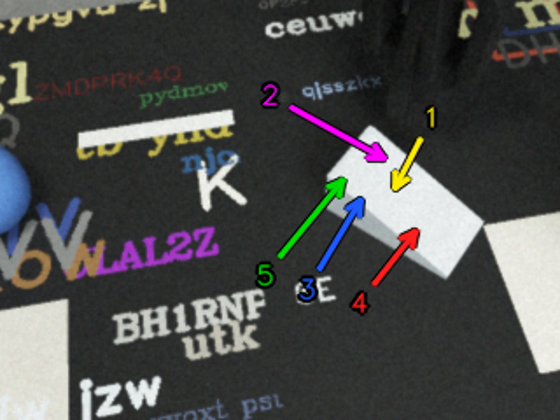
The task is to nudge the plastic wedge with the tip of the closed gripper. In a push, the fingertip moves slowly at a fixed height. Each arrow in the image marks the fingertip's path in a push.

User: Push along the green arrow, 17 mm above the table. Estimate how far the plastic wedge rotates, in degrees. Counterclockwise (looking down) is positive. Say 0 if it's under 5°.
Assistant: -21
